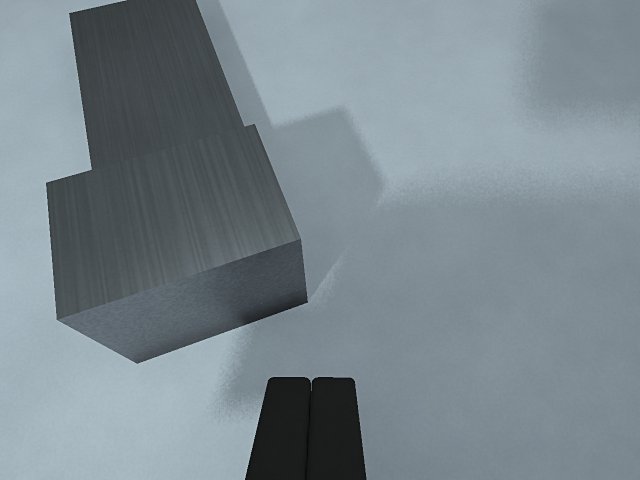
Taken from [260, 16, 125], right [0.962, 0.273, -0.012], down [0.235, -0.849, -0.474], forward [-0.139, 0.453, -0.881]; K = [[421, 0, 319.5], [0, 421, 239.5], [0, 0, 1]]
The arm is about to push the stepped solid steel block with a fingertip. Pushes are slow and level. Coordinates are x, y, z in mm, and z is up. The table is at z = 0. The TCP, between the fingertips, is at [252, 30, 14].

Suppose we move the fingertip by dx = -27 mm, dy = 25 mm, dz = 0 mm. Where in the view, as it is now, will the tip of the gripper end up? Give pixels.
[244, 281]

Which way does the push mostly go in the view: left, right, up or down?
up

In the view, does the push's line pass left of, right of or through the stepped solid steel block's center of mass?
Through it

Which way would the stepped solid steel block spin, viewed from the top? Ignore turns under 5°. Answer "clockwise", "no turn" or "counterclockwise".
no turn

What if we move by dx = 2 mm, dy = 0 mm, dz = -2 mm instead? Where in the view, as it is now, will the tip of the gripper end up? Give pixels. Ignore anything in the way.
[319, 399]

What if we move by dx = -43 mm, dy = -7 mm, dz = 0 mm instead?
[140, 376]

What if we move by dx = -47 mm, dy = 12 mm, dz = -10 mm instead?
[171, 314]

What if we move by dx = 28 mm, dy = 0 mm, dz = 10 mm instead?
[433, 426]

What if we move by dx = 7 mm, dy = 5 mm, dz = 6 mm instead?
[347, 378]

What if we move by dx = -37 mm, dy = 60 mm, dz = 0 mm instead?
[255, 175]

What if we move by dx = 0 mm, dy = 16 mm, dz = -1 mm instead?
[328, 337]
